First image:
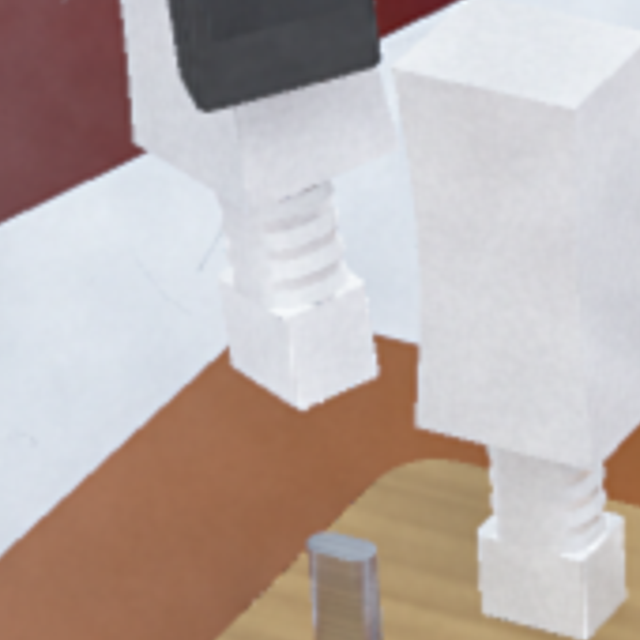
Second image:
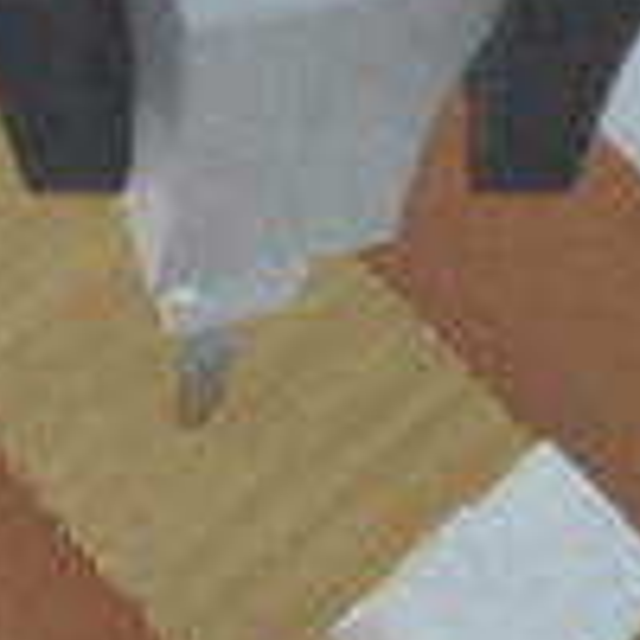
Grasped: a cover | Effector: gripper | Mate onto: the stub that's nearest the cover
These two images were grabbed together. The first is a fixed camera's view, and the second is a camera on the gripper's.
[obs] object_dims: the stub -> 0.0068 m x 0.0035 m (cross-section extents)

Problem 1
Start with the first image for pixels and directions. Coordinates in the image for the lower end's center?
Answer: x=305, y=371
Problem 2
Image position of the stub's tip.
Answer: x=341, y=546
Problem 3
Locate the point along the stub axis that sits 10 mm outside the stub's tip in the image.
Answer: x=334, y=454
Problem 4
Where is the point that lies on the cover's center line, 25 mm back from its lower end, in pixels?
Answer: x=263, y=128
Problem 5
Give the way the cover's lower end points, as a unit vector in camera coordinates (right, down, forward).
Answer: [0.09, 0.89, 0.45]
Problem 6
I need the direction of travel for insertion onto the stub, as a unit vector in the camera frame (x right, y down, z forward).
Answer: [0.00, 0.87, 0.49]
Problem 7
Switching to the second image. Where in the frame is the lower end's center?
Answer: x=217, y=279
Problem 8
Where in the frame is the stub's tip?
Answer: x=204, y=349
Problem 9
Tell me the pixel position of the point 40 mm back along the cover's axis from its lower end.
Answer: x=272, y=74
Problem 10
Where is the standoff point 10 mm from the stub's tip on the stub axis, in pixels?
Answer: x=206, y=324
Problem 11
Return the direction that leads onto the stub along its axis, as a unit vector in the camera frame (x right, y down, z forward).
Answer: [-0.07, 0.26, 0.96]
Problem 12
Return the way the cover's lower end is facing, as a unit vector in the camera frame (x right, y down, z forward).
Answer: [-0.13, 0.32, 0.94]
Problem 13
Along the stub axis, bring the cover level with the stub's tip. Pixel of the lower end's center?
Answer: x=212, y=331
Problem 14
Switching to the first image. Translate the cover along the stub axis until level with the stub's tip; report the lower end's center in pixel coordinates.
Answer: x=319, y=546
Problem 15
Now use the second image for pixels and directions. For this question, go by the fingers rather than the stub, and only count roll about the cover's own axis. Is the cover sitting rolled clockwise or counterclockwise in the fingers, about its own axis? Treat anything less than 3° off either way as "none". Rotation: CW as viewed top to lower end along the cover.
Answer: counterclockwise
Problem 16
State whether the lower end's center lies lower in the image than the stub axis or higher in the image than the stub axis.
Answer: higher
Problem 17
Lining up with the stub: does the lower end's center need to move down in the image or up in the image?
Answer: down
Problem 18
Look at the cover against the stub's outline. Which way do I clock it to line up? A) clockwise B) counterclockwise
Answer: B
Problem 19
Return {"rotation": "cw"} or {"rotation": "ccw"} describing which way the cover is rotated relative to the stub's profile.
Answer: {"rotation": "cw"}
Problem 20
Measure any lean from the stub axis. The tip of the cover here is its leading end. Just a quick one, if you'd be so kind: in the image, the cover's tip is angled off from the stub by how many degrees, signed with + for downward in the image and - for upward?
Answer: +4°
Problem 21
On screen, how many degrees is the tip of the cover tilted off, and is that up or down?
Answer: 4°, down
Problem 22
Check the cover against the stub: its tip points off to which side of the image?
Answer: Left
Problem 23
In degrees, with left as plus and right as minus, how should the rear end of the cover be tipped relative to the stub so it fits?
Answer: +4°
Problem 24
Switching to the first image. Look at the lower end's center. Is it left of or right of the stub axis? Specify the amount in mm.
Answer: left, 2 mm
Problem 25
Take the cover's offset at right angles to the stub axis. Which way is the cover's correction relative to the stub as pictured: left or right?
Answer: Right
